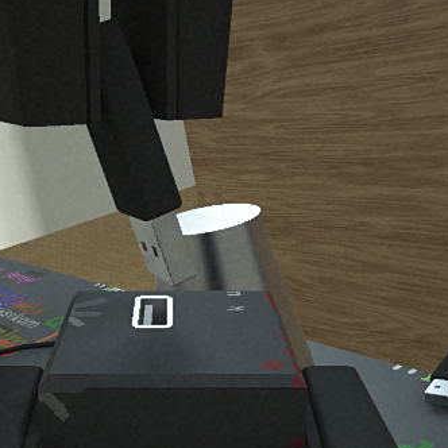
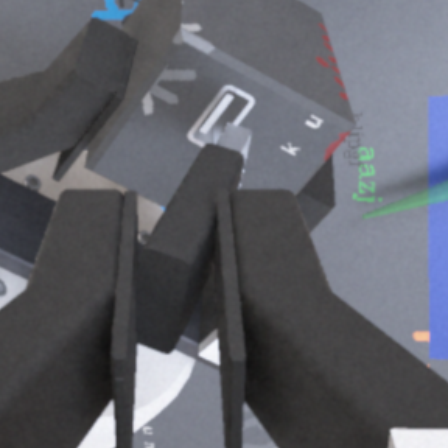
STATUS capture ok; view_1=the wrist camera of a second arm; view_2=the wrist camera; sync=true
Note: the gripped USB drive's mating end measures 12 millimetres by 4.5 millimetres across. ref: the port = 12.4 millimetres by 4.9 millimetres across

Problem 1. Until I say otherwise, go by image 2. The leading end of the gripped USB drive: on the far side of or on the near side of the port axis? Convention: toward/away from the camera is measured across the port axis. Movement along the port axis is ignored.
Far side

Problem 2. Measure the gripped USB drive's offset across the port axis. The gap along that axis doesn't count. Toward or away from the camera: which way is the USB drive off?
Away from the camera

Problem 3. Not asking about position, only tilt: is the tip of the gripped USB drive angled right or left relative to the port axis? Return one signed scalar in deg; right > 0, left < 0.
15.2

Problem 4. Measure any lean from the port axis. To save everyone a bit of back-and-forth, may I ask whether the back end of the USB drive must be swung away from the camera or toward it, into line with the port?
Away

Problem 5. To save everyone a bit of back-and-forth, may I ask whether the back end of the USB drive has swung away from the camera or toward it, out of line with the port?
Toward

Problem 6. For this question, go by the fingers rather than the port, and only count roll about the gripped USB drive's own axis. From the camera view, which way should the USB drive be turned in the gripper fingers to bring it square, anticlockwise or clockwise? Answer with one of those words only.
anticlockwise

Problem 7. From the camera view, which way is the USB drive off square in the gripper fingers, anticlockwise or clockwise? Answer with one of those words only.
clockwise

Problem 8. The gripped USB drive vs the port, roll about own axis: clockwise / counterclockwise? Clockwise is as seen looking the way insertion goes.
Counterclockwise

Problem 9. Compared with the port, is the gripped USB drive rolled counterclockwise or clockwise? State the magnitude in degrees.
Counterclockwise, 23.0°

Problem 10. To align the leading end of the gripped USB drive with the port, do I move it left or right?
Left

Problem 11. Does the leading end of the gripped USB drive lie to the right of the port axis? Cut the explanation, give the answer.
Yes

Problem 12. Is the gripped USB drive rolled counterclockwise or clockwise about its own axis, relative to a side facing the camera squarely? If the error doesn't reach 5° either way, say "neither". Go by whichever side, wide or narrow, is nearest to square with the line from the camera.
Counterclockwise
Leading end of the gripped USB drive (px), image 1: [172, 273]
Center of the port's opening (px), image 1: [153, 311]
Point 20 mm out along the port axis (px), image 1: [152, 199]
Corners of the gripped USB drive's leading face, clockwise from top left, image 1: [148, 272], [170, 262], [197, 275], [173, 286]
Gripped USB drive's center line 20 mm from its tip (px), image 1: [133, 164]
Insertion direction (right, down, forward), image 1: [0.00, 0.98, 0.20]
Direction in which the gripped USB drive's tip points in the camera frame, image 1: [0.32, 0.93, 0.20]
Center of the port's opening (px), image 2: [220, 118]
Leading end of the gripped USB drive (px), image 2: [233, 155]
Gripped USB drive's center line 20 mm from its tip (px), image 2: [204, 212]
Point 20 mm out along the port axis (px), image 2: [224, 189]
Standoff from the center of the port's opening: 7.3 mm
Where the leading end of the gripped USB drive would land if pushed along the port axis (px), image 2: [232, 131]
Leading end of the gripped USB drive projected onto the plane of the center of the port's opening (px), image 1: [172, 314]

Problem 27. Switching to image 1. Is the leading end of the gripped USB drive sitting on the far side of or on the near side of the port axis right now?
Near side

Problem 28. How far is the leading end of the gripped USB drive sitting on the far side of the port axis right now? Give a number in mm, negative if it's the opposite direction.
-1.3

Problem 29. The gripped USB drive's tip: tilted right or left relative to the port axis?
Right

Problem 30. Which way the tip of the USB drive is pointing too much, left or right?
It points too much to the right.
